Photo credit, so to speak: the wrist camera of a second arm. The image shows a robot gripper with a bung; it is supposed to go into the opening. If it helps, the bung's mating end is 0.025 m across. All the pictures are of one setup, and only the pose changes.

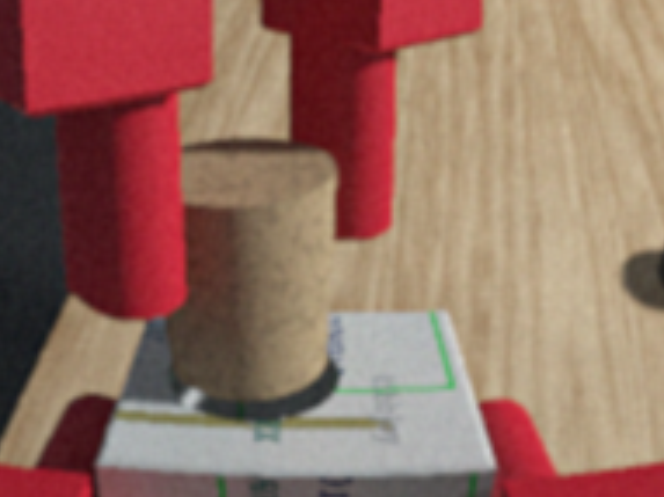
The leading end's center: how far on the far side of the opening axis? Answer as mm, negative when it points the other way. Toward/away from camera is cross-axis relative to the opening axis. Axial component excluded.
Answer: +1.8
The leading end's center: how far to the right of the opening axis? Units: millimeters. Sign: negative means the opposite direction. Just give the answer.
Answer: -0.7
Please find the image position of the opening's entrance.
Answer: x=253, y=373

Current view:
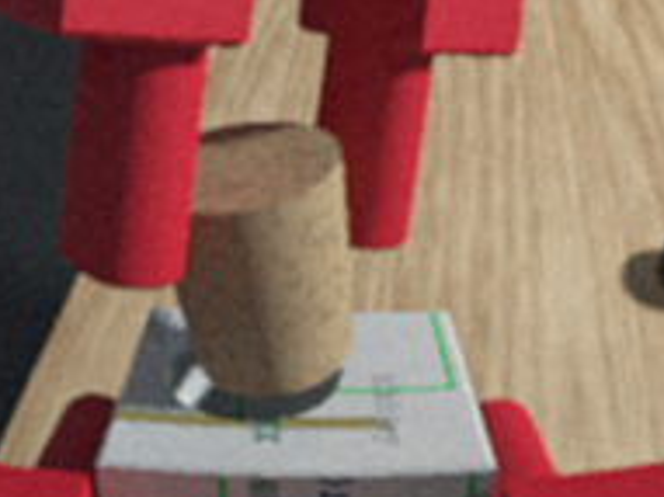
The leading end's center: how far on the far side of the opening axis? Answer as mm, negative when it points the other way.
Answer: +0.3
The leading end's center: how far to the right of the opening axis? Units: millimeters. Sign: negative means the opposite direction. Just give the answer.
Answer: +3.1
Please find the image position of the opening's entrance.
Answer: x=253, y=373

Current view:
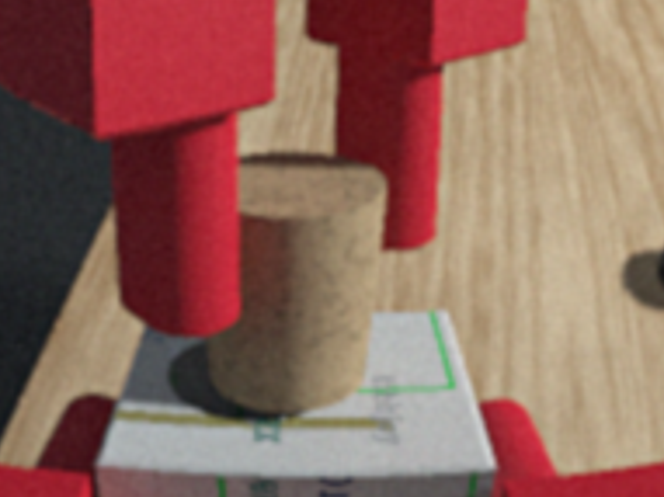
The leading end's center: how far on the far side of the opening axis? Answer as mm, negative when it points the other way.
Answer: +0.9
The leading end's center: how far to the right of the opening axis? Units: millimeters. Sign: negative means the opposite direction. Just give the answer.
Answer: +5.1
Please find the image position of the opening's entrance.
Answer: x=253, y=373

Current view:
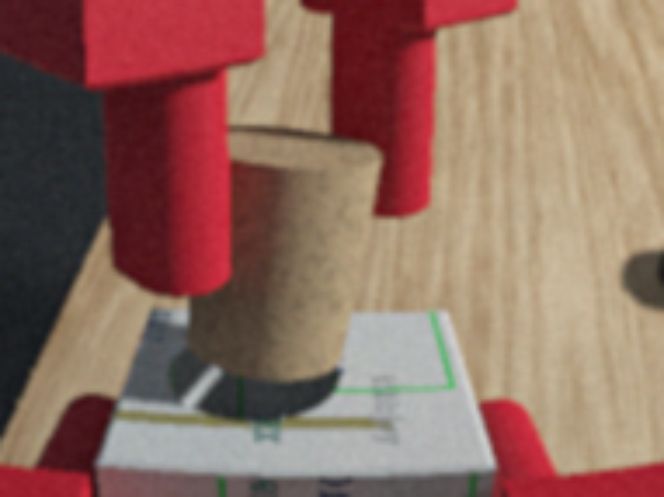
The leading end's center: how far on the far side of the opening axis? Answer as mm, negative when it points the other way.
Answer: +1.0
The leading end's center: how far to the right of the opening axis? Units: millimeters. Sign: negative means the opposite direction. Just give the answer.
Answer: +1.7
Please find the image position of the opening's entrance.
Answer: x=253, y=373
